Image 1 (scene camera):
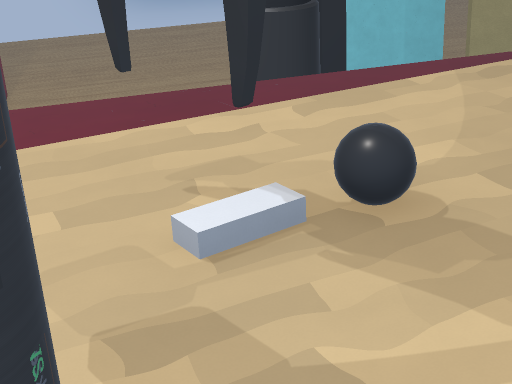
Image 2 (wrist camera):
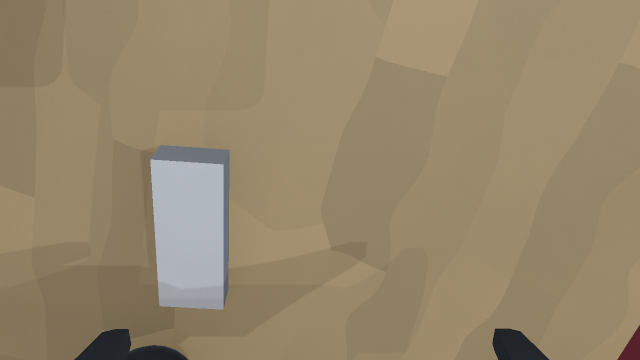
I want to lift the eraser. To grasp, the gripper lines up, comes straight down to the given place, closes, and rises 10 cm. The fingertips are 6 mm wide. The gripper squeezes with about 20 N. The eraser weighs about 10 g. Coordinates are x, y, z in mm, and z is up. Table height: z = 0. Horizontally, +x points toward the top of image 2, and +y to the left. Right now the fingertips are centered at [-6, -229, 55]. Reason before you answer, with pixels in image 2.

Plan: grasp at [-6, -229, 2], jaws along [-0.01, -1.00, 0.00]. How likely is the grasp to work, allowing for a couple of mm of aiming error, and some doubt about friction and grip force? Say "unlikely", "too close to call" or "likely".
Open fingertips: [181, 223] and [442, 223]
Their height above the table: 2 mm
Way in: a finger hits the eraser at [175, 244].
Answer: unlikely
